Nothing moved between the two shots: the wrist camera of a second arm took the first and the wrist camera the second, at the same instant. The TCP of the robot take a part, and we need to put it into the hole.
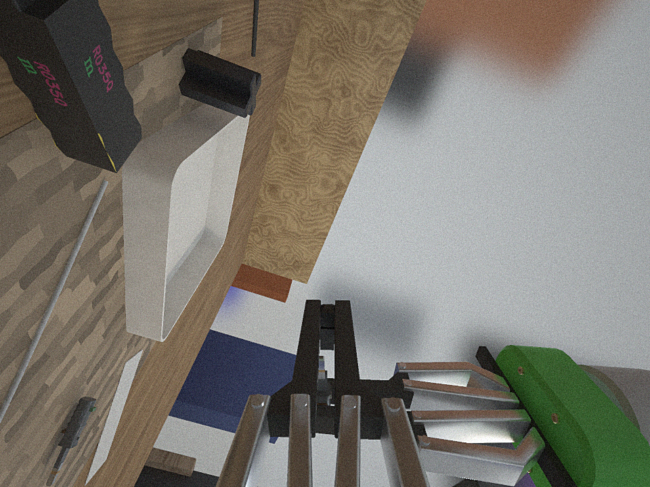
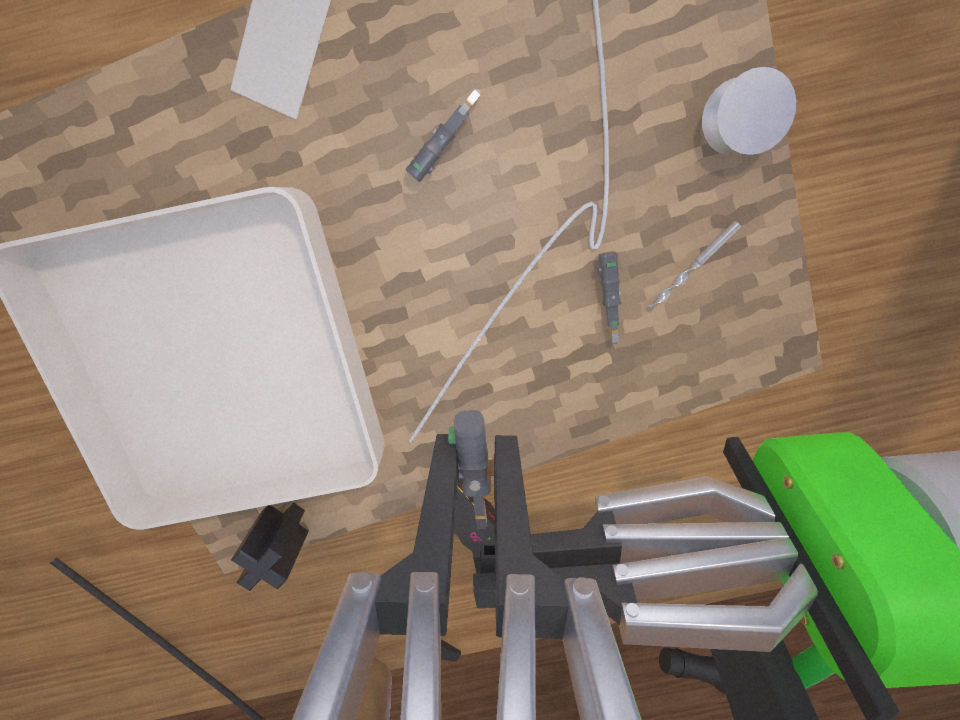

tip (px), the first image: (321, 357)
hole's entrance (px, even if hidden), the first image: (327, 345)
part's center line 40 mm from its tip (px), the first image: (321, 405)
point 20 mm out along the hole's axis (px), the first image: (326, 375)
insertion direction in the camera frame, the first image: [0.01, -0.92, -0.40]
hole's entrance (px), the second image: (489, 549)
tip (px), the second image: (482, 526)
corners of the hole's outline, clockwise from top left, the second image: (484, 545), (494, 545), (494, 554), (484, 554)
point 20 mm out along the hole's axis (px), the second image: (491, 518)
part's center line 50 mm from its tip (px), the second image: (470, 435)
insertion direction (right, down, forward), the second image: [-0.02, 0.79, 0.61]
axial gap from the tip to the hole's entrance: 10.6 mm
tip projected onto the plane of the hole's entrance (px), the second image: (481, 542)
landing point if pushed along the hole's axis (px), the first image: (321, 341)
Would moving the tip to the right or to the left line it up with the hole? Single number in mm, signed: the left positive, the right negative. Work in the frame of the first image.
-3.1
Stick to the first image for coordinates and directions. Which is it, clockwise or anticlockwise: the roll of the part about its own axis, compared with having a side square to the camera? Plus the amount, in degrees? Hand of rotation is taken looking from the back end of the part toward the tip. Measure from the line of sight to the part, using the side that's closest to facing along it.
Unclear from this view: somewhere between 12.0° clockwise and 36.0° anticlockwise. A closer look or another angle would help.
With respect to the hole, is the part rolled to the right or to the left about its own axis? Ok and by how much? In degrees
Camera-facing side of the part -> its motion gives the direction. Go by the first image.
right, 2.0°
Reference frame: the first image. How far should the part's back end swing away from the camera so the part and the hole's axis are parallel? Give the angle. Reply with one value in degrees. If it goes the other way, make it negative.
-5.7
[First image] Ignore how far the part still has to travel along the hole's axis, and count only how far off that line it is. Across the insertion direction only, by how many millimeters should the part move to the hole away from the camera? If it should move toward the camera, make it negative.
-3.0 mm
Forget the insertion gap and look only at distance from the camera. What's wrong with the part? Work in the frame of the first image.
Too far from the camera.
